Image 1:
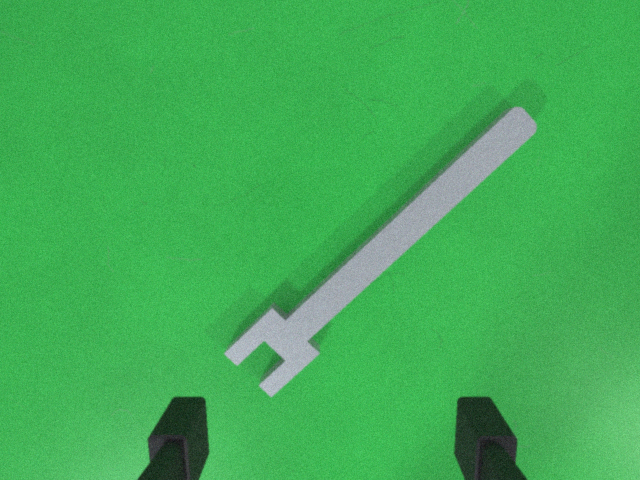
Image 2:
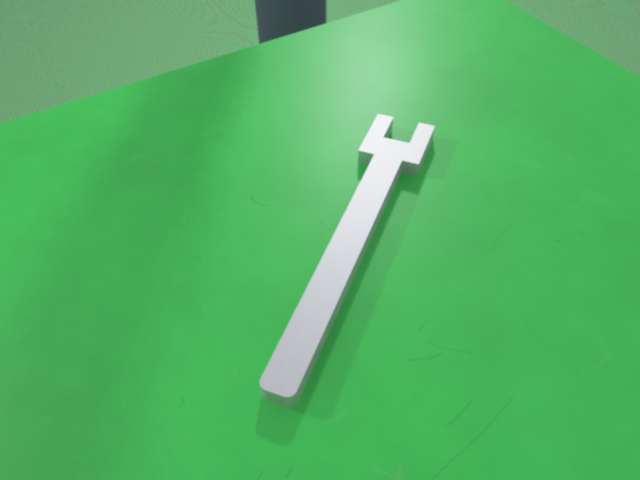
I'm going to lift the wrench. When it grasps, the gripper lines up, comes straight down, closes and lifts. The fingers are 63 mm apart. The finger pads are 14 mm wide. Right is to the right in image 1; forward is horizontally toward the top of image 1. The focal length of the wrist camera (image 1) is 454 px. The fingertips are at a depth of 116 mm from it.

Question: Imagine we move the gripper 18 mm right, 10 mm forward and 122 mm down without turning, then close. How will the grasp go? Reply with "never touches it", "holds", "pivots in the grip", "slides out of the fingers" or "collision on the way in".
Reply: holds

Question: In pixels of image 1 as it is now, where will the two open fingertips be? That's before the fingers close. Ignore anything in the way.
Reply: (304, 264) and (427, 263)

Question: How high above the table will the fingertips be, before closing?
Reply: 6 mm

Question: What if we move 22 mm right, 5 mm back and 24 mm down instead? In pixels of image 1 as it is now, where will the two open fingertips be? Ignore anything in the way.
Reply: (300, 394) and (505, 395)

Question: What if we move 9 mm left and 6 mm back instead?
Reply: (175, 444) and (419, 445)
